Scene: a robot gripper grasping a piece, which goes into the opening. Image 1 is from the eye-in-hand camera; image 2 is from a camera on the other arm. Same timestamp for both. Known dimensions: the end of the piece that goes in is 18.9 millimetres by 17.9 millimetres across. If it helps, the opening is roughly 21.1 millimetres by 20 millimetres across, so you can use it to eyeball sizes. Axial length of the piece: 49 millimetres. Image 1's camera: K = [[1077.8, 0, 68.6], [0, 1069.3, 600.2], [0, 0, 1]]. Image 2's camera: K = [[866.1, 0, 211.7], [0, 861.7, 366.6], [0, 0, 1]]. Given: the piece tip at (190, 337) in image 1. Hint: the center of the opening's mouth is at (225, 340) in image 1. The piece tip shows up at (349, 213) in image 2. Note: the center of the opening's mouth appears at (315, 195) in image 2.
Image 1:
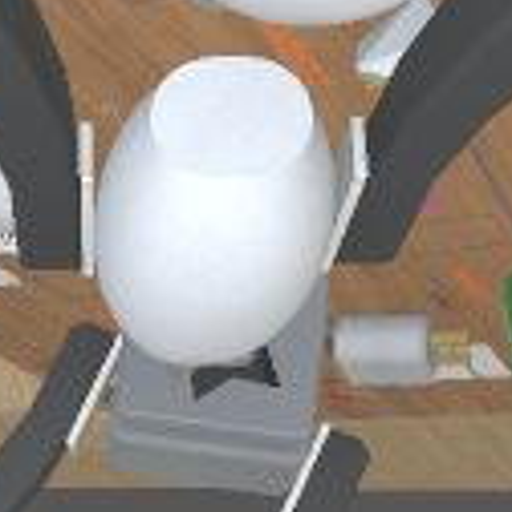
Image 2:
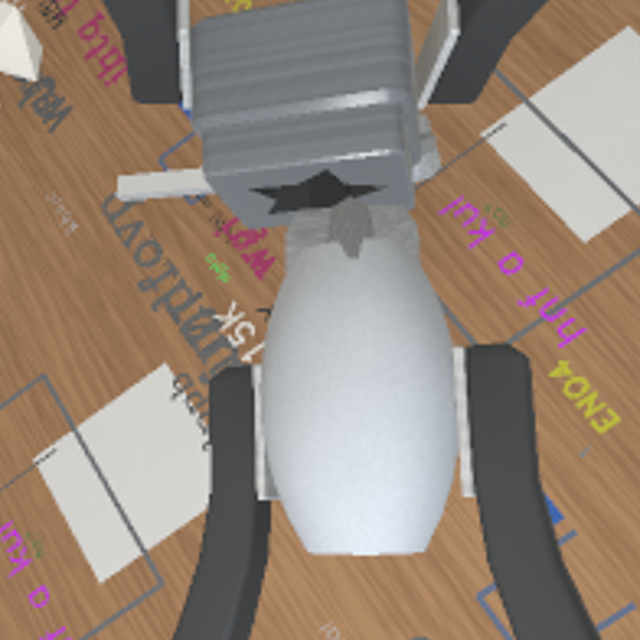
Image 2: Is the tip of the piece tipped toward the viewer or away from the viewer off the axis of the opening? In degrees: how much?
0 degrees

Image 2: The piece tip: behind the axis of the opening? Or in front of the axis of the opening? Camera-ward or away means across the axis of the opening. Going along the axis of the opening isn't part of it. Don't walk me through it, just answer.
In front

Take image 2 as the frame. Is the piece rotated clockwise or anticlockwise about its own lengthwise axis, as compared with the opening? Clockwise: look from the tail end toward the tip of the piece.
Anticlockwise

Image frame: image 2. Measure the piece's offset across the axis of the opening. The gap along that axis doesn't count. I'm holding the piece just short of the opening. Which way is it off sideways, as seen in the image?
Right.

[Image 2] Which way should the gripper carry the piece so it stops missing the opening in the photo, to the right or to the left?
It should carry it to the left.

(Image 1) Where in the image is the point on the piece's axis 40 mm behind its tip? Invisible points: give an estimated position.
(221, 169)

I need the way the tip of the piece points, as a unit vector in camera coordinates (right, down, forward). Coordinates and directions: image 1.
[0.03, 0.22, 0.98]

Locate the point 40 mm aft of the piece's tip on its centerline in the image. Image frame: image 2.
(362, 487)

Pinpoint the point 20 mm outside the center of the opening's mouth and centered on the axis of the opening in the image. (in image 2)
(321, 324)

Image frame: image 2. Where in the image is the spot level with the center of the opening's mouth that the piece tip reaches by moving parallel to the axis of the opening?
(347, 186)

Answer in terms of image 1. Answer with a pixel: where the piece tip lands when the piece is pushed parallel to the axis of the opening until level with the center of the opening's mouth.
(188, 350)

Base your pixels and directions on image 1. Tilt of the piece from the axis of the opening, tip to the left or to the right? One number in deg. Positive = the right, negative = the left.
0

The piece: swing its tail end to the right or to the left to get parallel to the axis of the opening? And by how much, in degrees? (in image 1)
0 degrees
